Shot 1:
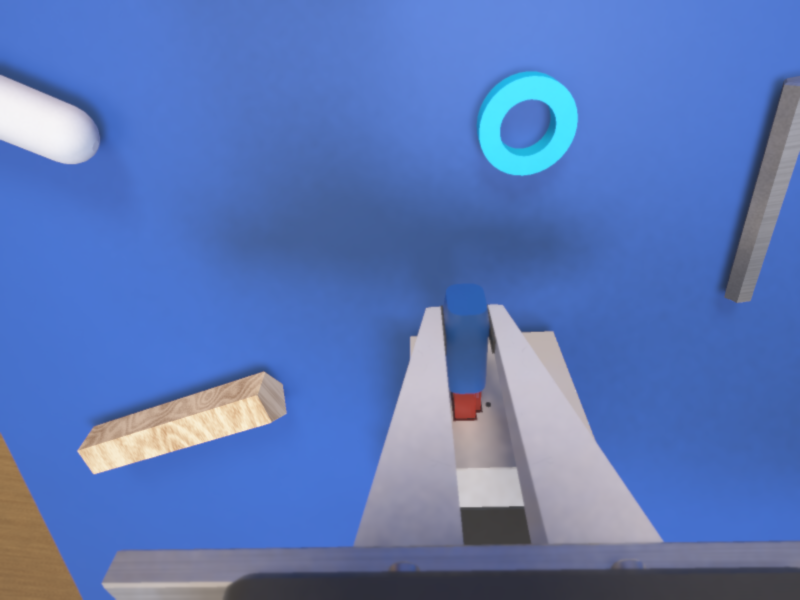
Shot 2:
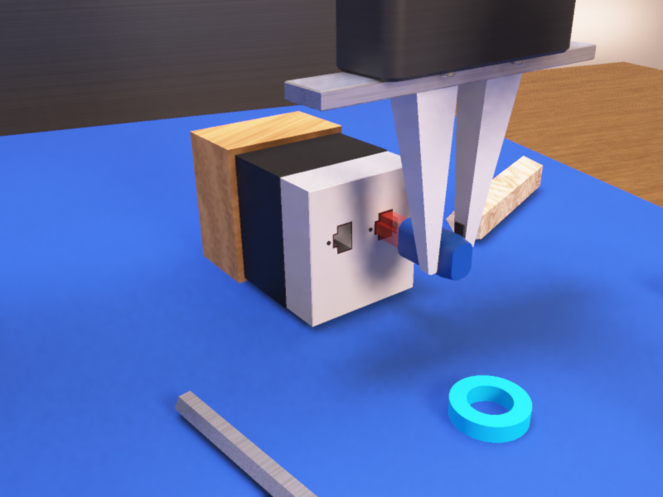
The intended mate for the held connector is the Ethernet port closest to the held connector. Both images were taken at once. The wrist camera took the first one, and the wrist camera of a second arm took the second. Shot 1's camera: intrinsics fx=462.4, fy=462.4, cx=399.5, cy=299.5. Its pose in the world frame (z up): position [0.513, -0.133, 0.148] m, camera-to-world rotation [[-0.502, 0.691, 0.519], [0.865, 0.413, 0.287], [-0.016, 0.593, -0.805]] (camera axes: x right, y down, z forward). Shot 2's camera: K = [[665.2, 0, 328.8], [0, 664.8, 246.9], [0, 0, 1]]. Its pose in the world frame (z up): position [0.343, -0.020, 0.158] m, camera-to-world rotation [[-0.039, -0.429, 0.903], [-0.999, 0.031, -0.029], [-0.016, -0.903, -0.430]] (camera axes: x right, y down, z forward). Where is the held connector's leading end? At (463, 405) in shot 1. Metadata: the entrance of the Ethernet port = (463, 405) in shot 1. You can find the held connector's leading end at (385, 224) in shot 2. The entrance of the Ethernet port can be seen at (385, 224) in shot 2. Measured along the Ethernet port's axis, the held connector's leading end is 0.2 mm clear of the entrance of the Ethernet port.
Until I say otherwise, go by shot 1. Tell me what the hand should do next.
It's lined up and straight, so slide it straight in.

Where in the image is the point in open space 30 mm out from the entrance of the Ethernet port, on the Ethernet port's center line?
(465, 340)

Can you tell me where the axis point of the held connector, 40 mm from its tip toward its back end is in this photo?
(465, 314)

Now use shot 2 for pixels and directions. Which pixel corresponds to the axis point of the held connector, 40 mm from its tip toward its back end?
(451, 256)

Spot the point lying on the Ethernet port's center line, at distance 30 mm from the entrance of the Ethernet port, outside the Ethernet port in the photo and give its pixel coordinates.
(433, 247)

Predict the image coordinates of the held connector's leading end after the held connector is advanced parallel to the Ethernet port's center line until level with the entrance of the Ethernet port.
(385, 224)

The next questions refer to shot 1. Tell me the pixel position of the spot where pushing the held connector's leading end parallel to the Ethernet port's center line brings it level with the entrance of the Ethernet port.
(463, 405)
